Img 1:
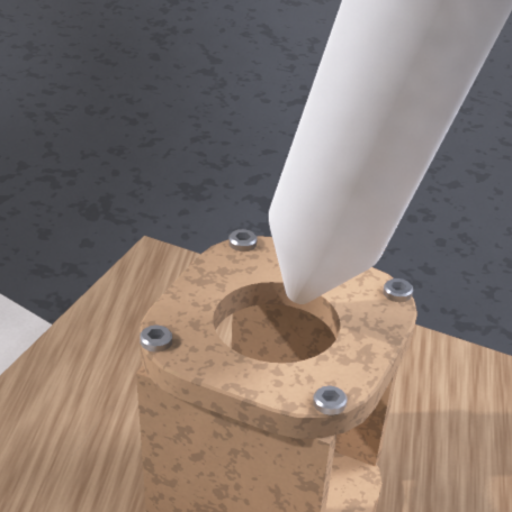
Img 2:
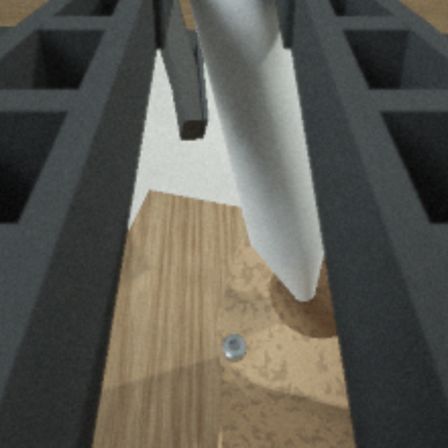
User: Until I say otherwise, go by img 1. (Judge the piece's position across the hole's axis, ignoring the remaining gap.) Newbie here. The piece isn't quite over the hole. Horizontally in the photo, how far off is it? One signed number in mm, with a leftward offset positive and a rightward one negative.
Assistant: -3.3 mm
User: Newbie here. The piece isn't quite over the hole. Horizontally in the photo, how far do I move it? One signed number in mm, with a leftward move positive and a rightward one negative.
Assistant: +3.3 mm
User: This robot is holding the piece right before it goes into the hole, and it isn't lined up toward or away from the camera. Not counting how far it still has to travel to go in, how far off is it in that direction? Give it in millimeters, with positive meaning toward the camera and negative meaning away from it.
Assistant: -2.8 mm
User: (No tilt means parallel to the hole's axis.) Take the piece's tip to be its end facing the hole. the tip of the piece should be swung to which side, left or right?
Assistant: right
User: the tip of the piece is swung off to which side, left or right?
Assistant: left
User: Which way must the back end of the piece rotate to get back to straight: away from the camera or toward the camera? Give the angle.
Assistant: Away from the camera, 14°
